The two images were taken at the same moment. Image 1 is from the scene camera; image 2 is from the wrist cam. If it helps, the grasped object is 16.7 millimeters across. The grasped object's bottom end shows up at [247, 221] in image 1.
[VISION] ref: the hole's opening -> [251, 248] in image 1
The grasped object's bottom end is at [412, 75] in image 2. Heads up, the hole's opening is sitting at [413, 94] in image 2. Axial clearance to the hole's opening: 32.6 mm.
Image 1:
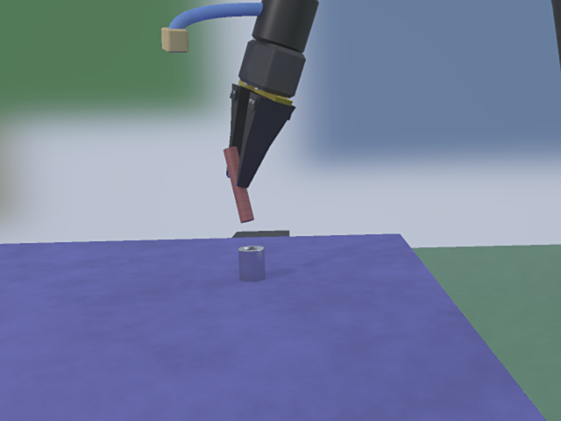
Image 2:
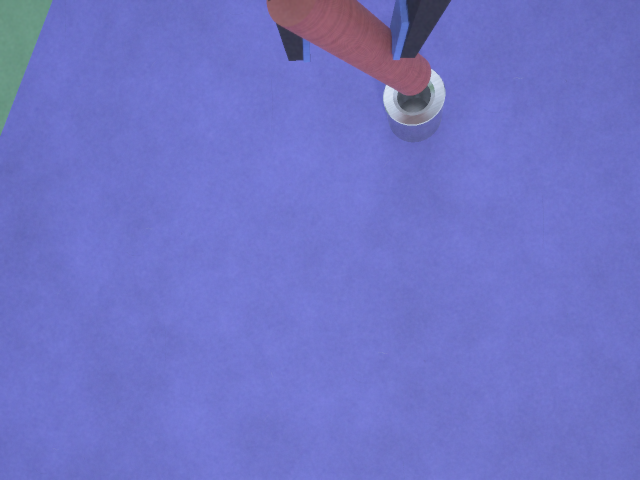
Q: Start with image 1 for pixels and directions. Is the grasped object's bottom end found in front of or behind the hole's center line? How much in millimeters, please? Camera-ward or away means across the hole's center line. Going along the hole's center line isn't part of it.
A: In front, 0.8 mm

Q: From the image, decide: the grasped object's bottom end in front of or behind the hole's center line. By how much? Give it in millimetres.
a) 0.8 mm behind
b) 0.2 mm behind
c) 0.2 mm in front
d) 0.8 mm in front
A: d
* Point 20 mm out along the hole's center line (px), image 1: [250, 231]
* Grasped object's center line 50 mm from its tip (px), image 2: [360, 39]
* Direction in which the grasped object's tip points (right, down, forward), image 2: [0.53, -0.08, 0.84]
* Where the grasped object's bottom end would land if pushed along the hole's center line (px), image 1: [248, 248]
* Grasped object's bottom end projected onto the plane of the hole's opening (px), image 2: [413, 100]
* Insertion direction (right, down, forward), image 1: [0.04, 0.99, 0.13]
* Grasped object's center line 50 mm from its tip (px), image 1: [237, 180]

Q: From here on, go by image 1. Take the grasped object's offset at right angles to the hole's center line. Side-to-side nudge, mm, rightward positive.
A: 2.8 mm

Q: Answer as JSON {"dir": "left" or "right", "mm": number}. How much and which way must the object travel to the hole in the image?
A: {"dir": "right", "mm": 2.8}

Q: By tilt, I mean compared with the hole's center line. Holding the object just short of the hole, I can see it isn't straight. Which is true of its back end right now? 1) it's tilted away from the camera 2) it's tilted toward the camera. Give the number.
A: 1

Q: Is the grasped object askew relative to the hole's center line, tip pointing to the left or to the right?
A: Right

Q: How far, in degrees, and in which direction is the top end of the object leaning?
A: 10.9° to the left
